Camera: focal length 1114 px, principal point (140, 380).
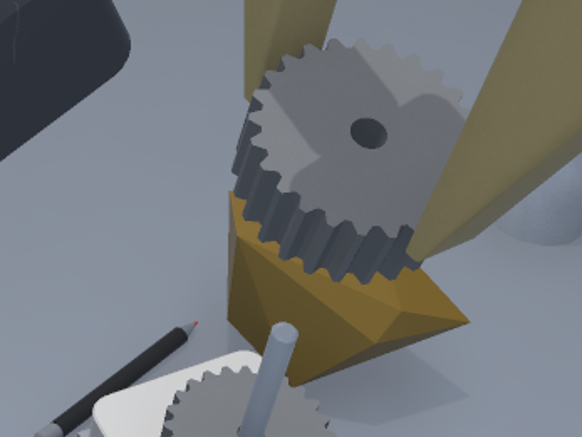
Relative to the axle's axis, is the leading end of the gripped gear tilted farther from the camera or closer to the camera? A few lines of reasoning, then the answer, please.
Leading end at (343, 185)
10 mm back along its center line: (356, 159)
If it were straight, that would be at (355, 151)
The difference has a component of 6.1 px closer to the camera
At about 2.84 px/mm, that's 6.1 / 2.84 = 2.1 mm
Its tail end leans asin(2.1 / 10) = 12° that way, so its leading end points farther from the camera
Final answer: Farther
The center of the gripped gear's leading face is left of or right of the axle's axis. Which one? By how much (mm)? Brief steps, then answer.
Leading end at (343, 185), axle at (285, 330)
Gap along the axis ≈ 50.2 mm
Pushed straight on, it lands at (294, 327)
Its miss has a component of 7.9 px right
Scale that way ≈ 3.82 px/mm
Offset = 7.9 / 3.82 = 2.1 mm
Final answer: Right, 2.1 mm
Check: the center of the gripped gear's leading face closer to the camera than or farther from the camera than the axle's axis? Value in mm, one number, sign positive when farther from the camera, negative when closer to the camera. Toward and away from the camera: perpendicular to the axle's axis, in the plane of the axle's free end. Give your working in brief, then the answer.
Leading end at (343, 185), axle at (285, 330)
Gap along the axis ≈ 50.2 mm
Pushed straight on, it lands at (294, 327)
Its miss has a component of 5.6 px farther from the camera
Scale that way ≈ 2.78 px/mm
Offset = 5.6 / 2.78 = 2.0 mm
Final answer: 2.0
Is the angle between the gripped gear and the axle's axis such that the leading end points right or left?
Left
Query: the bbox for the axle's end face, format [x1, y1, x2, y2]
[275, 322, 295, 338]
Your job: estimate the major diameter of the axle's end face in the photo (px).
21 px
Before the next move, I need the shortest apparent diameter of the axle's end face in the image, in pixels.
15 px
